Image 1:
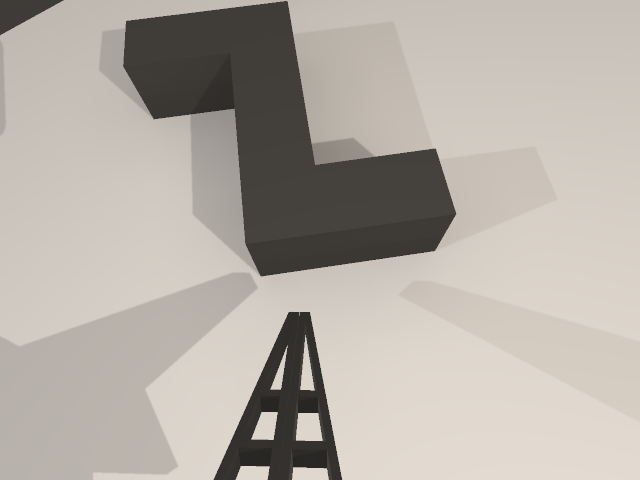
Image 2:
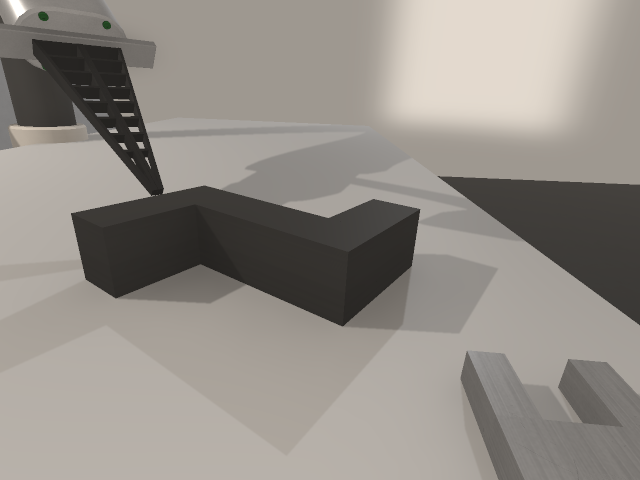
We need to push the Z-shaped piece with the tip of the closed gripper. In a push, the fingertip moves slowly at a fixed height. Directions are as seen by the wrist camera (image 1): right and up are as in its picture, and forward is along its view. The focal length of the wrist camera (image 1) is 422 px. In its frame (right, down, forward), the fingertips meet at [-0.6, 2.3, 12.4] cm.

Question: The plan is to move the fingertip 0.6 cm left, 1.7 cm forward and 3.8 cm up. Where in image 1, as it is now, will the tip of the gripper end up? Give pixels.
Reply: [283, 193]

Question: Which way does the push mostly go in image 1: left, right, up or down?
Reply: up

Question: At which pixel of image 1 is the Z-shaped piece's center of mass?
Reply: [274, 131]

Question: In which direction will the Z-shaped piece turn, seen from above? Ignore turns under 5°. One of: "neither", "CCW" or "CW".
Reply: neither

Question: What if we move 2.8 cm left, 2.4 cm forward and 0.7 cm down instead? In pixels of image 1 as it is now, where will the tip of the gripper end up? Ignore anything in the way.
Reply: [223, 326]

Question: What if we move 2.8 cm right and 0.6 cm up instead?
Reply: [393, 298]

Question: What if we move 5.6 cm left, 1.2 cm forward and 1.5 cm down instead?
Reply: [127, 356]

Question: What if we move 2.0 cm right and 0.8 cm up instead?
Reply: [369, 291]
